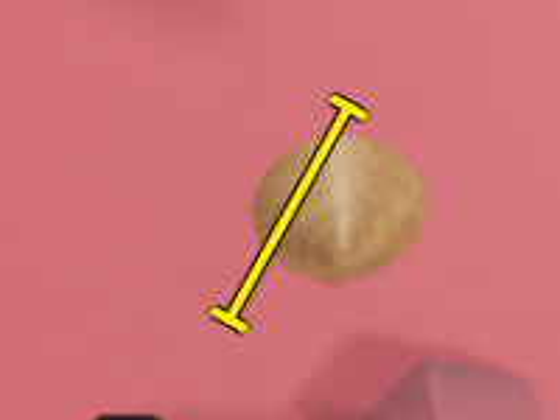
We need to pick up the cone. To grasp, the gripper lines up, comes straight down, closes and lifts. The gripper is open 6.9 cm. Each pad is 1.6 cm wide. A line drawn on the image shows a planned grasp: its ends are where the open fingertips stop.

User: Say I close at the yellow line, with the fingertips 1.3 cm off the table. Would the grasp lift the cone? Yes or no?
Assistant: No
